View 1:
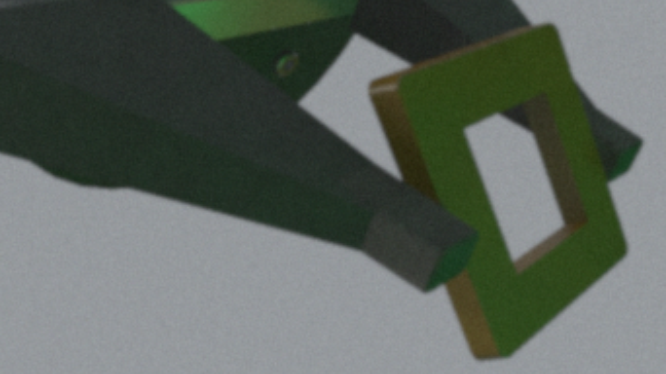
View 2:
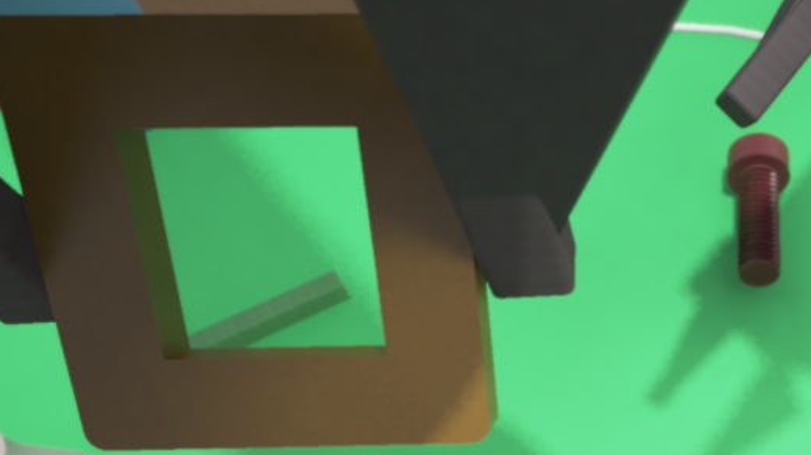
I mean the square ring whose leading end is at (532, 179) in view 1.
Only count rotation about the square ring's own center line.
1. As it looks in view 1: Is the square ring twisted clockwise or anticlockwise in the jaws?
anticlockwise
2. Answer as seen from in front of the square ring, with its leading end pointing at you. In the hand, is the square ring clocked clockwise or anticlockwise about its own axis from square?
anticlockwise
